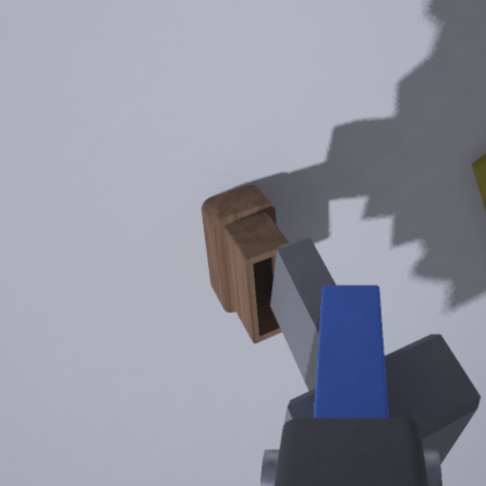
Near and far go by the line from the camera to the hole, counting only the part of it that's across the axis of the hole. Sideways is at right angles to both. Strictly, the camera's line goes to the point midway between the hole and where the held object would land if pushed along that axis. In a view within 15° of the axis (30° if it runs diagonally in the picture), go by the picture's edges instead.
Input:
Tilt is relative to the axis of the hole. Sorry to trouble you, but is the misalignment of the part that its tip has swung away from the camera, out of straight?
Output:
No
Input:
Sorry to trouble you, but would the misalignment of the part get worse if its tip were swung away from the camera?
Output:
No
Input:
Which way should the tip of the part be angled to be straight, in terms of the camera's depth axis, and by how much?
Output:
Away from the camera, 16°
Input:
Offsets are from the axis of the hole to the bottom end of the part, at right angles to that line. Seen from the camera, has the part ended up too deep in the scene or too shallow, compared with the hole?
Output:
Too shallow
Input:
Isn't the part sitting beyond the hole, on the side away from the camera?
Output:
No
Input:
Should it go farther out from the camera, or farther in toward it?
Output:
Farther out from the camera, 8.8 mm.
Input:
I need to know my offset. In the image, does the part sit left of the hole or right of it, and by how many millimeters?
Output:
Right of it, 5.4 mm
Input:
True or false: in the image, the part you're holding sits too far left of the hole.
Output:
False
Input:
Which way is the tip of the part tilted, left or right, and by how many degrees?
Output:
Right, 8 degrees
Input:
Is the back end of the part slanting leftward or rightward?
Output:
It slants leftward.
